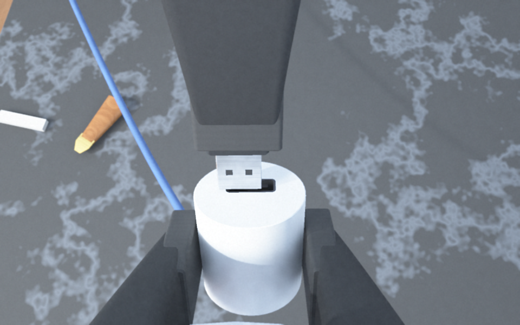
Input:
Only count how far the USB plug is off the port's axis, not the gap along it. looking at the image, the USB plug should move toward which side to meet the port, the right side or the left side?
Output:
the right side
